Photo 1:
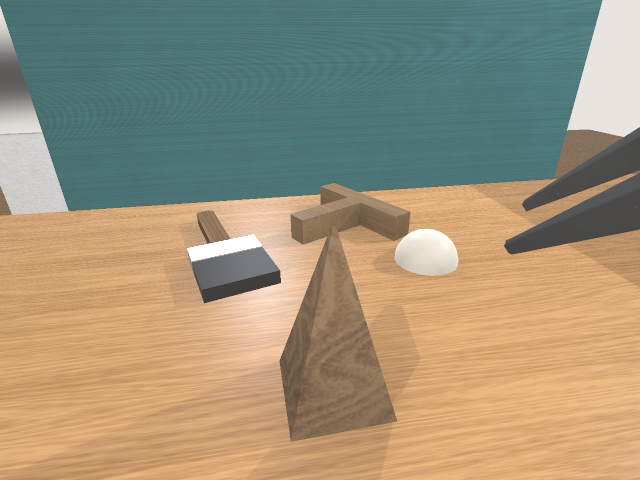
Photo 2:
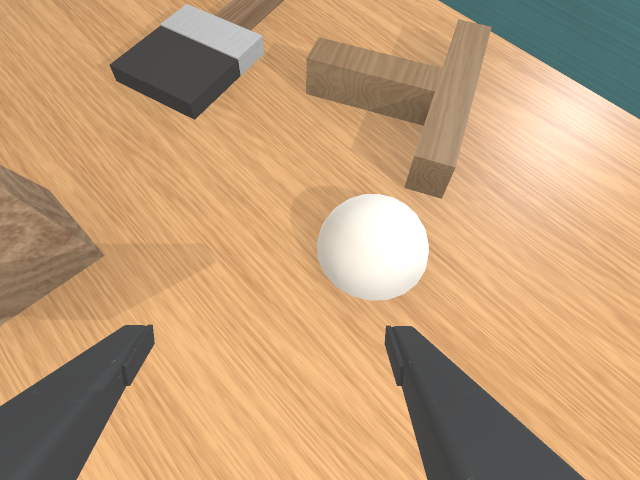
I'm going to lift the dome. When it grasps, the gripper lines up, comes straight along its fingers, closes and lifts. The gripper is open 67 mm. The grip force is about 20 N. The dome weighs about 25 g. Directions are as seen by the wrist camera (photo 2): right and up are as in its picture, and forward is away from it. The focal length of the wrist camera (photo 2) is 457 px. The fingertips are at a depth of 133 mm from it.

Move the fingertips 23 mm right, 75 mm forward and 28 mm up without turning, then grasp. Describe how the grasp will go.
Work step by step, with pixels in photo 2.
Open fingertips: (264, 238) and (411, 240)
Their height above the table: 16 mm
Way in: a finger hits the dome at (415, 251).
Answer: A finger hits the dome on the way in.
